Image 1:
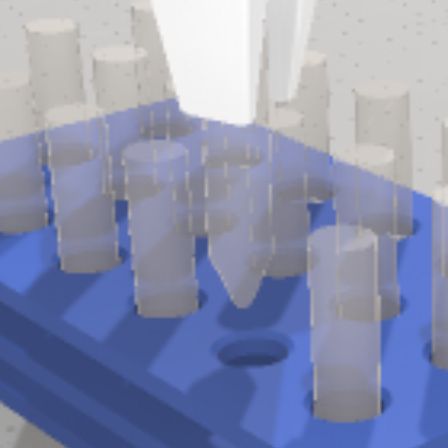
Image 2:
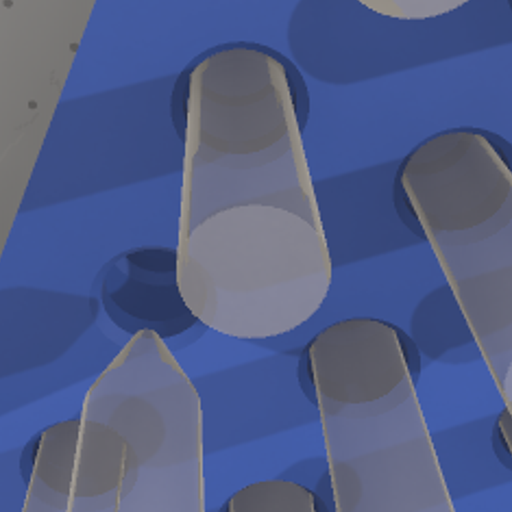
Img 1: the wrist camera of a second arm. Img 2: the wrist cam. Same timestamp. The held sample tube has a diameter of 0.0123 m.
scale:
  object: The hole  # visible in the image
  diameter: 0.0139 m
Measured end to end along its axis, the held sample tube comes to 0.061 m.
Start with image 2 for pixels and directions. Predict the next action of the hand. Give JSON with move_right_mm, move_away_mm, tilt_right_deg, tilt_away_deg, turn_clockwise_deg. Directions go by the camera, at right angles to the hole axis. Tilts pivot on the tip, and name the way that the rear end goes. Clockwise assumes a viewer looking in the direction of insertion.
{"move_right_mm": 0.3, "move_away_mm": 1.5, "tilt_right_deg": -2, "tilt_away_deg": 0, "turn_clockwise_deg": 0}
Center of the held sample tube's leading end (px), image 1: (242, 304)
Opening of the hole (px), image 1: (252, 348)
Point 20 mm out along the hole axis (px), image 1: (247, 256)
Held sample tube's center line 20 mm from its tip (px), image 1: (239, 209)
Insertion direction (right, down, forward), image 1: [-0.03, 0.90, 0.44]
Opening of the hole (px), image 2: (153, 301)
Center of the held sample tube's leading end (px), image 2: (146, 339)
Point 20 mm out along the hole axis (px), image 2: (140, 419)
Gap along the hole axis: 9.4 mm
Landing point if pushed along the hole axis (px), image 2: (152, 291)
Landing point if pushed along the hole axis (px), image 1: (245, 346)
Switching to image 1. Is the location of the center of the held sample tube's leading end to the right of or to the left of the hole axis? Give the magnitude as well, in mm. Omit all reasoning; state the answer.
1.4 mm left
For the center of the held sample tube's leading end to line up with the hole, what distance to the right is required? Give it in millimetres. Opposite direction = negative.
+1.4
